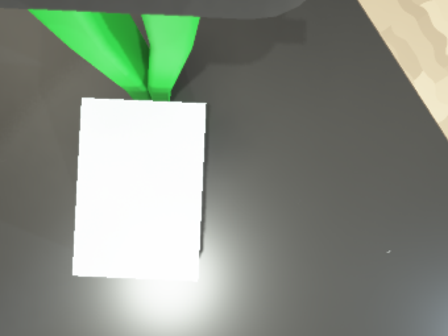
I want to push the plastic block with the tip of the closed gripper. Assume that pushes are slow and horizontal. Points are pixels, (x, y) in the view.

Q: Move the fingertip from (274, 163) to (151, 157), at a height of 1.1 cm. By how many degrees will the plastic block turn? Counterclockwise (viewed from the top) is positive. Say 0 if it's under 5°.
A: 31
